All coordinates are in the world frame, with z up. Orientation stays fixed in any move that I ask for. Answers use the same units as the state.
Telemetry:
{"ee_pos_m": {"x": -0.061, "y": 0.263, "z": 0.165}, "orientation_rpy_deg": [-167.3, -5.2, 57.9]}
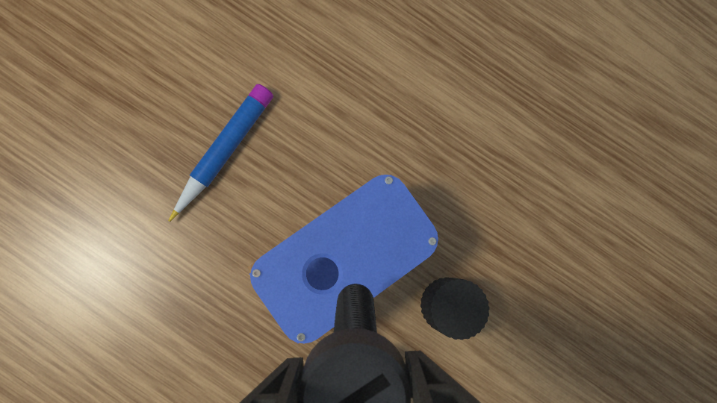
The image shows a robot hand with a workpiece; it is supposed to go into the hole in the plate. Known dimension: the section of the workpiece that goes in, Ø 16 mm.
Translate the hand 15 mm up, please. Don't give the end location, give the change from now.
{"x": 0.000, "y": 0.000, "z": 0.015}
